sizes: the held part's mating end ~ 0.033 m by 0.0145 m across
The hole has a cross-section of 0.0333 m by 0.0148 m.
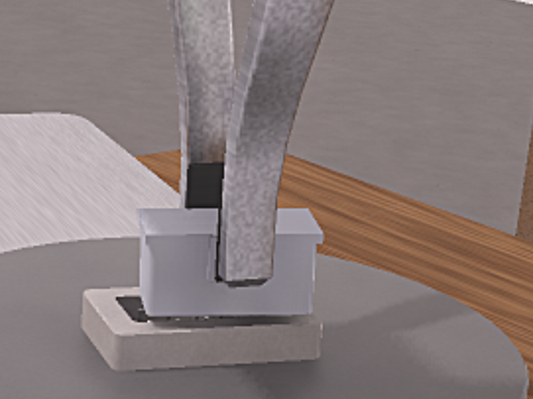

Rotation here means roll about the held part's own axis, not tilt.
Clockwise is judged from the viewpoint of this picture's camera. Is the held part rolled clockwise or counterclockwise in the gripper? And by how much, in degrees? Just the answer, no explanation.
clockwise, 10°

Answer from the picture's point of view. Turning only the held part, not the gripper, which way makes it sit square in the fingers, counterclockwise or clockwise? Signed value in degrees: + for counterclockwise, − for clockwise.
+10
